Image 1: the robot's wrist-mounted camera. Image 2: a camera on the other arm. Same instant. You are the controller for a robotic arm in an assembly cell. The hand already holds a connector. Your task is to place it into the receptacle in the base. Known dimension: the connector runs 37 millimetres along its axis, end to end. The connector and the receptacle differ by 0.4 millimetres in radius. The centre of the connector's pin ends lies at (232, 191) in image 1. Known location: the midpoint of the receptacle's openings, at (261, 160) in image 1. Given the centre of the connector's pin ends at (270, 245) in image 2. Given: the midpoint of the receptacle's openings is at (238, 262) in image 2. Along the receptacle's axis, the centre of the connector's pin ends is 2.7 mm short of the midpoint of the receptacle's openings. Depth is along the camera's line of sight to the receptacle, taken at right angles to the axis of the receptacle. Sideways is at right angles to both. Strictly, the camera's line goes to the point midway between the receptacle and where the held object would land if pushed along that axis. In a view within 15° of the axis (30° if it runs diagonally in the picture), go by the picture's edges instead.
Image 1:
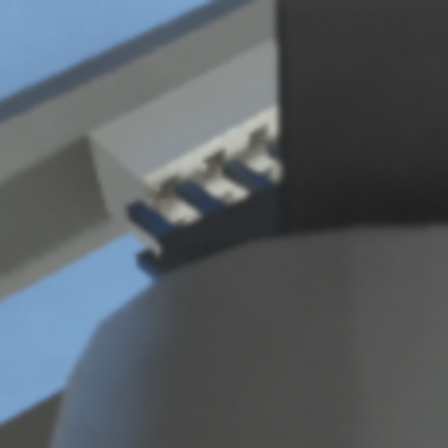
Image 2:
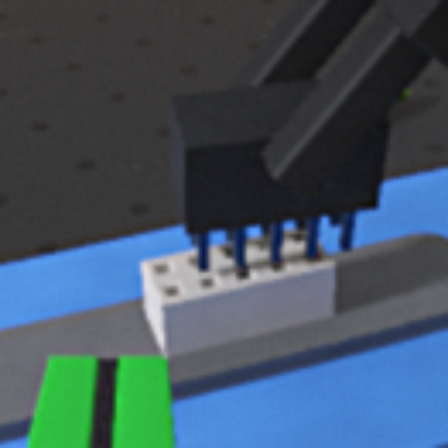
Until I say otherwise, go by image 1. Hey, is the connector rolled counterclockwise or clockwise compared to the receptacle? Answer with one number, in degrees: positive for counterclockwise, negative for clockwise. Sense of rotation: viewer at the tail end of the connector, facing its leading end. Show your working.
Across its leading end, its midline runs from (131, 237) to (323, 149)
Matched to the receptacle, that would run from (134, 248) to (321, 138)
So it's rolled about 6° clockwise
Final answer: -6
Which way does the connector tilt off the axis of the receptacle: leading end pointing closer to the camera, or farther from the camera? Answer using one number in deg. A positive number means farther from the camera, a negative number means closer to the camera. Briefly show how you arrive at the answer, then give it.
If it were straight, the connector would be seen about 49° from end-on
It's seen about 43° from end-on
Its tail end leans 49 - 43 = 6° closer to the camera, so its leading end points farther from the camera
Final answer: +6
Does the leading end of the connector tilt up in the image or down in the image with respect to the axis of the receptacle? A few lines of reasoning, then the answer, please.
Leading end at (232, 191)
10 mm back along its center line: (274, 217)
If it were straight, that would be at (275, 224)
The difference has a component of 5.2 px up in the image
At about 7.16 px/mm, that's 5.2 / 7.16 = 0.7 mm
Its tail end leans asin(0.7 / 10) = 4° that way, so its leading end points down in the image
Final answer: down
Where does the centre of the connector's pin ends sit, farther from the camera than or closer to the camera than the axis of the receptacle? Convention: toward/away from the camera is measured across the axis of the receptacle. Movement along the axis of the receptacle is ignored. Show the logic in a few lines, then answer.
Image 1: leading end at (232, 191), receptacle at (261, 160)
Image 2: leading end at (270, 245), receptacle at (238, 262)
Let g be the gap along the axis, d the offset away from image 1's camera, and s the offset downward in image 1
s ≈ 6.3 mm
In image 1 it looks -0.8 mm out along the axis: 0.76 g + 0.65 d - 0.02 s = -0.8
In image 2 it looks 7.2 mm across the axis (right is positive): -0.78 d + 0.62 s = 7.2
Solving: g = 2.7 mm, d = -4.2 mm
Final answer: closer
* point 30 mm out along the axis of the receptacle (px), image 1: (403, 256)
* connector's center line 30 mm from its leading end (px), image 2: (277, 137)
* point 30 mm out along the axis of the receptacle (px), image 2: (235, 144)
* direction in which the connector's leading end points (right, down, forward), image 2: [0.01, 0.72, 0.69]
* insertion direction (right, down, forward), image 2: [0.05, 0.80, 0.60]
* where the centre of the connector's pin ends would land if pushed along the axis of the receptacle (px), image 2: (270, 254)
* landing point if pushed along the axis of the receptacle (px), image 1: (221, 183)
